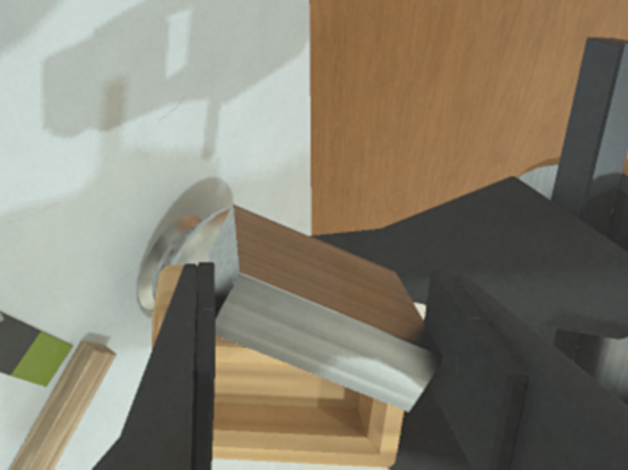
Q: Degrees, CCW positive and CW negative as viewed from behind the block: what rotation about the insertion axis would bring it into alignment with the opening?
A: 22°
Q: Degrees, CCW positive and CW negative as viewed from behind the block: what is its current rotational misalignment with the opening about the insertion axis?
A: -22°
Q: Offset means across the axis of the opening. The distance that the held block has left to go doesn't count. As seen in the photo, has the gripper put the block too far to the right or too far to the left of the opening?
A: It has put it too far to the right.
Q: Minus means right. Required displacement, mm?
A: 9 mm
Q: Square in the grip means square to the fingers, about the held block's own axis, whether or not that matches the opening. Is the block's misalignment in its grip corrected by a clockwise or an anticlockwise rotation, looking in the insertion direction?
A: Anticlockwise
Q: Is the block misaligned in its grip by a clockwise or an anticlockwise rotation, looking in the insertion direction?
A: Clockwise
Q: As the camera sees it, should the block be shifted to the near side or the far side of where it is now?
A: the far side
